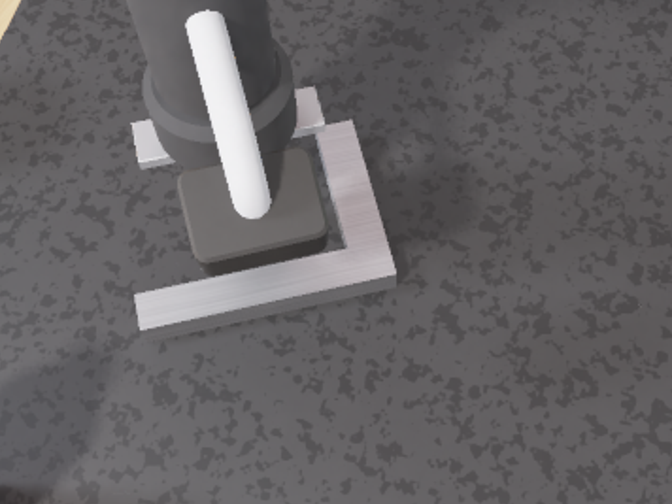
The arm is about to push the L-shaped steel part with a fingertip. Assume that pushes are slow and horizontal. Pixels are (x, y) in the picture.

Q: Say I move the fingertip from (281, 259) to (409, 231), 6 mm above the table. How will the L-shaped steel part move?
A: It slides along with almost no turn.
